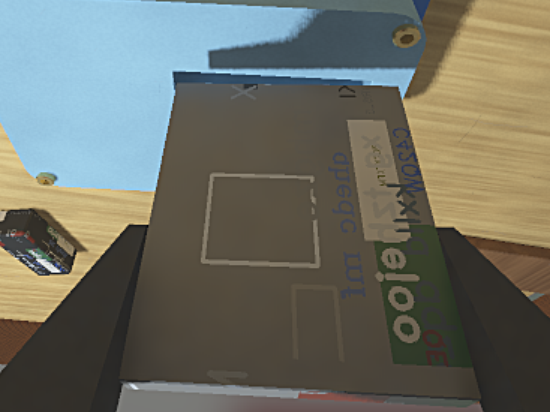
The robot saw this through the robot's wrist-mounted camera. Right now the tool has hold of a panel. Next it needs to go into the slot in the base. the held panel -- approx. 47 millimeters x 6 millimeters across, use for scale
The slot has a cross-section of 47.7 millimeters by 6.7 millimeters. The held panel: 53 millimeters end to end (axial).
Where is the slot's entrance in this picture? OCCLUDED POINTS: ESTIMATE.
(271, 85)

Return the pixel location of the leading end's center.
(285, 92)

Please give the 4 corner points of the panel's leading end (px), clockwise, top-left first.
(176, 82), (398, 85), (392, 103), (180, 100)

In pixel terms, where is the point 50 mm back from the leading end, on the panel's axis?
(293, 367)

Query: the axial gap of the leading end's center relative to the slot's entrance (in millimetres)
8.9 mm

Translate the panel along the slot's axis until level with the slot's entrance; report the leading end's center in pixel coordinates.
(283, 64)

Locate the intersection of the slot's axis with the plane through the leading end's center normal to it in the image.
(272, 114)

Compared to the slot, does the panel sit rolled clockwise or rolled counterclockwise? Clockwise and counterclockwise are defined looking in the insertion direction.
Counterclockwise

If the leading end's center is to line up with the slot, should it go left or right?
Left

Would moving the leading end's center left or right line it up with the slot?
Left

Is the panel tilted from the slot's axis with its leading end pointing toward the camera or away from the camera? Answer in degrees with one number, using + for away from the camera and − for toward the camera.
-1

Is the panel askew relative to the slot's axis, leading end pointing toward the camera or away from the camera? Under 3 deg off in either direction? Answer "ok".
ok

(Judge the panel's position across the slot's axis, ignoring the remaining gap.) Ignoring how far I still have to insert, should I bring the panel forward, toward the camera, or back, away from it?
I should bring it back.
